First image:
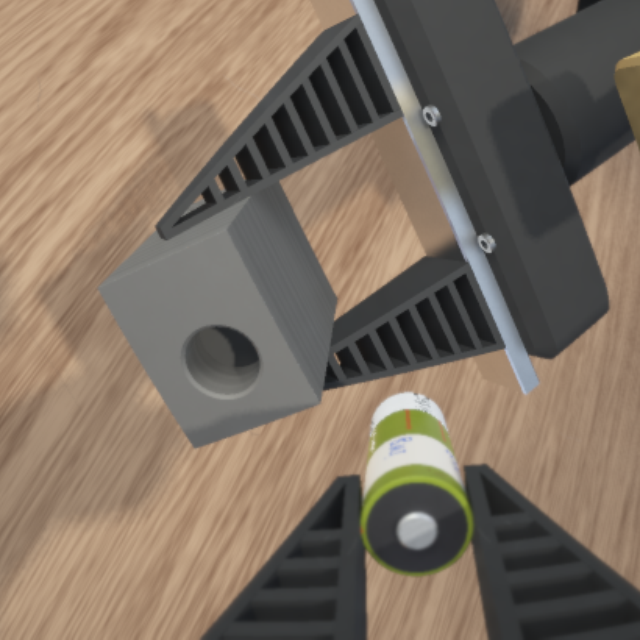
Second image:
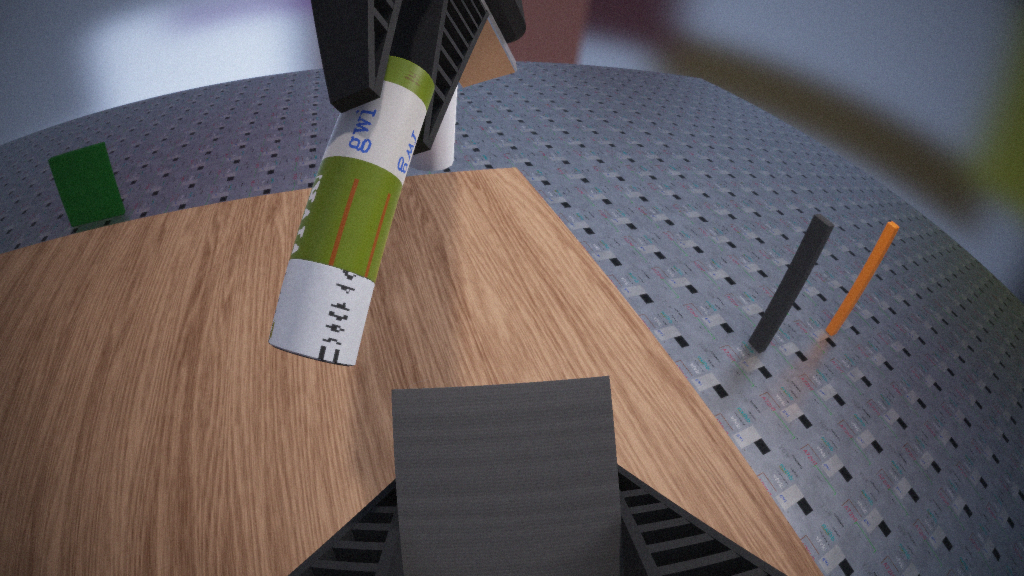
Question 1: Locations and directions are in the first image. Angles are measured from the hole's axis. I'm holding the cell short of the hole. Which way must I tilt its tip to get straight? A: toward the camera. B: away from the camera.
A
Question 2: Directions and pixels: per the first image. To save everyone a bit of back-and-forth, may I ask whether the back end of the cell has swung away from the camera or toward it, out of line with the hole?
Toward
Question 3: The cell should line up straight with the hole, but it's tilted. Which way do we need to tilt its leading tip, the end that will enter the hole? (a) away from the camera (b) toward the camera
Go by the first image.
b
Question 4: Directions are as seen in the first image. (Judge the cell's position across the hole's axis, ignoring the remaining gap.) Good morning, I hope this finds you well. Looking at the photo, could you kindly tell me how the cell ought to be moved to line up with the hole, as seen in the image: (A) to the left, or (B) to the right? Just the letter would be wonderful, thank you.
A
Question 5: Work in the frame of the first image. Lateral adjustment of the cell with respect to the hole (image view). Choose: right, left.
Left
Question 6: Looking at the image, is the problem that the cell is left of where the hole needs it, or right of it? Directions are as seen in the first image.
It's right of it.
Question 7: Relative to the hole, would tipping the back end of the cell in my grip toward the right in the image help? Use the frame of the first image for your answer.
Yes
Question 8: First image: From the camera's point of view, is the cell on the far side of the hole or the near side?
The far side
